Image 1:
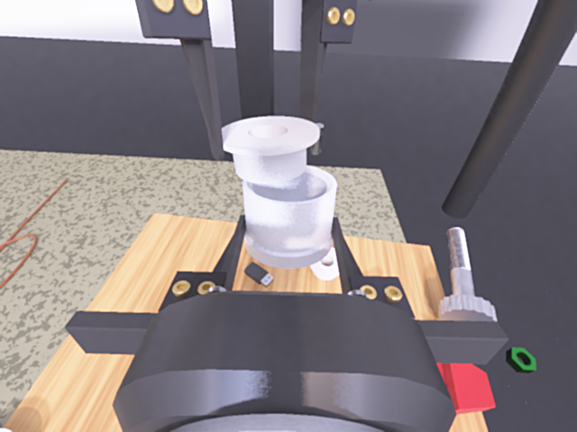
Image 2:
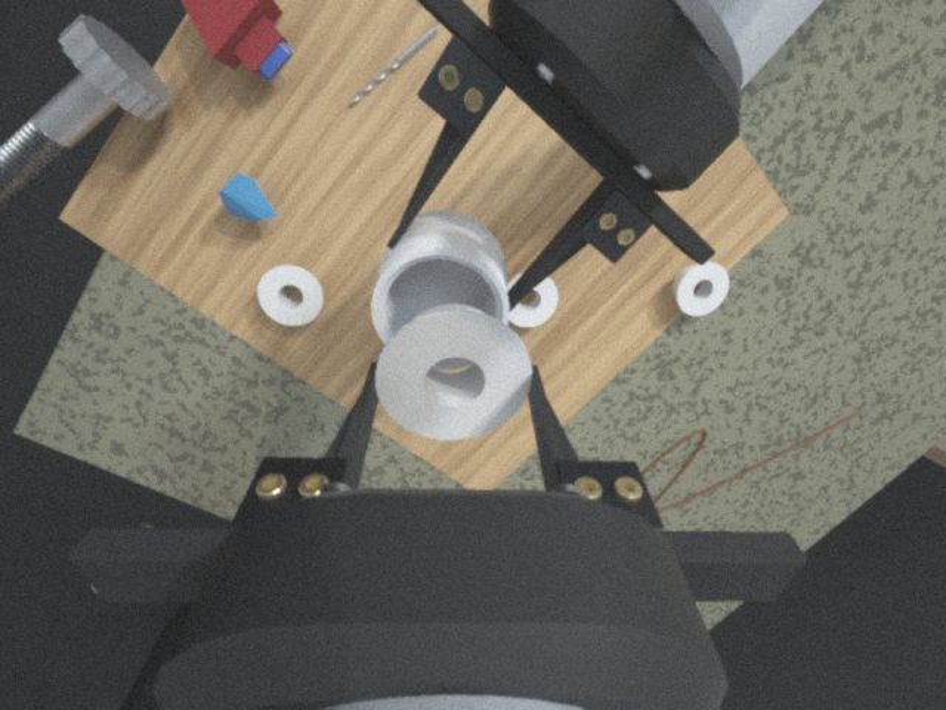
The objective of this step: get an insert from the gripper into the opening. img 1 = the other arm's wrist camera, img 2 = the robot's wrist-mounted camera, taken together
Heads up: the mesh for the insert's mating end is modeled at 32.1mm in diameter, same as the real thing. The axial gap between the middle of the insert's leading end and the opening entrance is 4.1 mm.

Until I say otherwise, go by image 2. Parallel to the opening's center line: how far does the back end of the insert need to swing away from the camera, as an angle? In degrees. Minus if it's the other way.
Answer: +1.2

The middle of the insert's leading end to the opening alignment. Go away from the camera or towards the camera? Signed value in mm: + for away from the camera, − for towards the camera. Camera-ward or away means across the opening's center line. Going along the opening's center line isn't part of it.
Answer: -10.0

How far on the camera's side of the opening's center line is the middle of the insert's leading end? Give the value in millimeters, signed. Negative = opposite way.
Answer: -10.0

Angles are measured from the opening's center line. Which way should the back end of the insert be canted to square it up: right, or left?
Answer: It should be canted left.

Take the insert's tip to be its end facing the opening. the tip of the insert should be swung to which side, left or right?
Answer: right
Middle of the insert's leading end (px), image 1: [270, 166]
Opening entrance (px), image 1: [289, 181]
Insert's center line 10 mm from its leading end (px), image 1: [269, 145]
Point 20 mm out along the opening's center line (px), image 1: [290, 136]
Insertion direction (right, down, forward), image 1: [-0.01, 0.84, 0.54]
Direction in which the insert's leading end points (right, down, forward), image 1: [0.04, 0.81, 0.58]
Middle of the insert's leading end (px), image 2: [451, 350]
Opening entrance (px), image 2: [440, 315]
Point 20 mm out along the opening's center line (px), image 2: [437, 351]
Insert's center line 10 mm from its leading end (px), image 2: [453, 369]
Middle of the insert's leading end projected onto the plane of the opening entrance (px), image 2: [451, 343]
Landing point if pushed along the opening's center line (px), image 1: [271, 175]

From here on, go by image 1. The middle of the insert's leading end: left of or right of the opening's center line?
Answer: Left

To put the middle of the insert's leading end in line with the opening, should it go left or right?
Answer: Right
